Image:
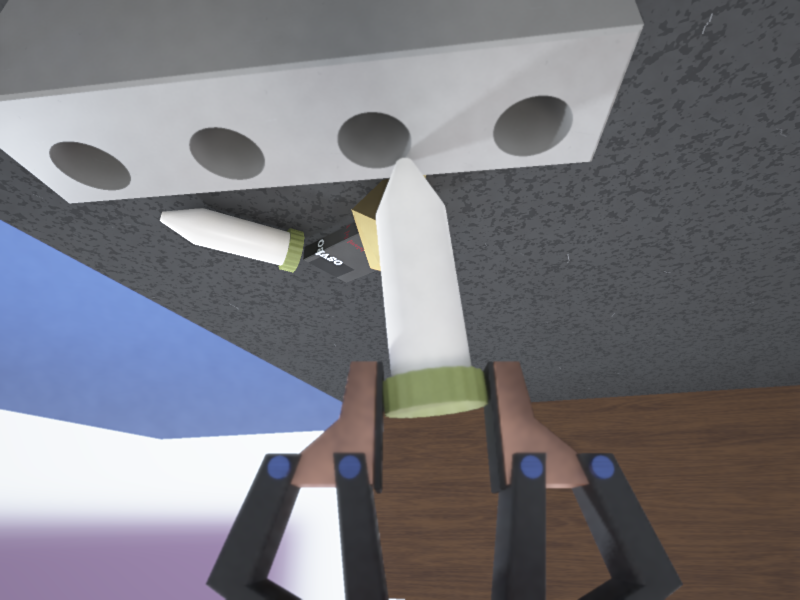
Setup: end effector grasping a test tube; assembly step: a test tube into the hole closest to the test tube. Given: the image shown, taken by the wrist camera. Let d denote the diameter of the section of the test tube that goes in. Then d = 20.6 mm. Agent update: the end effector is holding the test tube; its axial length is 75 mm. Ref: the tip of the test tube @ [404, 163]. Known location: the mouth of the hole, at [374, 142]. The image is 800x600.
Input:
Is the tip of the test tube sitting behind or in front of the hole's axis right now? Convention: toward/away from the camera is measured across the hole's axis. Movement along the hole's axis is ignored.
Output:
behind
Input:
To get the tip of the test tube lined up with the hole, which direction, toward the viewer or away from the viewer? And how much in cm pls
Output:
toward, 0.65 cm
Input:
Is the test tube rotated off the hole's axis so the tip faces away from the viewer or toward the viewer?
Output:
toward
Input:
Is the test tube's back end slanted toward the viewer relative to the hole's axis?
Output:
no
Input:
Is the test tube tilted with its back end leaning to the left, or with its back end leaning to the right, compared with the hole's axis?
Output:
right
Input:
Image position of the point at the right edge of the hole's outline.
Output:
[411, 143]
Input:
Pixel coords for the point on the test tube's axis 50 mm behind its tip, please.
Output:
[423, 315]
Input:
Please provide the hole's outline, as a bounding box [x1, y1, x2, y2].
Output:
[337, 111, 411, 168]
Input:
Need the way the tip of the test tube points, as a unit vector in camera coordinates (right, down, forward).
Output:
[-0.10, -0.93, 0.36]
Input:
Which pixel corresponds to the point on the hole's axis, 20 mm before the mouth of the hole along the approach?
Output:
[372, 196]
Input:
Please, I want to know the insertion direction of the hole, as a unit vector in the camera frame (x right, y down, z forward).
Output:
[0.00, -0.90, 0.44]
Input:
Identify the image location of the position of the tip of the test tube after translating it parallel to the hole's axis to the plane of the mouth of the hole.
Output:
[404, 159]
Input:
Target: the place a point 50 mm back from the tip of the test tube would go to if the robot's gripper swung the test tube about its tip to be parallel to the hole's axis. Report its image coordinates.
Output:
[404, 310]
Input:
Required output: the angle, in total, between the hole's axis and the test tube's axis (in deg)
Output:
7°
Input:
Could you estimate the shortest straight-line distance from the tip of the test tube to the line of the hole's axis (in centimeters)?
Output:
1.12 cm
